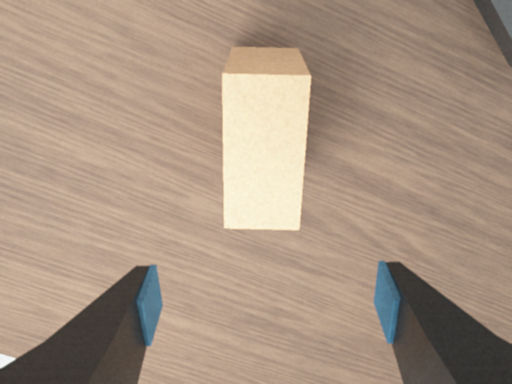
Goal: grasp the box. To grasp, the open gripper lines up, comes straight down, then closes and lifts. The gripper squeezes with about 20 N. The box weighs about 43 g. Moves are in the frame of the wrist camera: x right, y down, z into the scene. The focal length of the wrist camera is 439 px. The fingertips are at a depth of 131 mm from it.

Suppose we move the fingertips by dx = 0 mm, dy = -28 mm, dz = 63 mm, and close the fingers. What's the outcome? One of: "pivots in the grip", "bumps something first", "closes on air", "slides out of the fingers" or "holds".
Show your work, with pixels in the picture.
Open fingertips: [191, 192] and [337, 189]
Their height above the table: 72 mm
Way in: clear.
Between the pads: nothing. They close 3 mm short of it.
Answer: closes on air
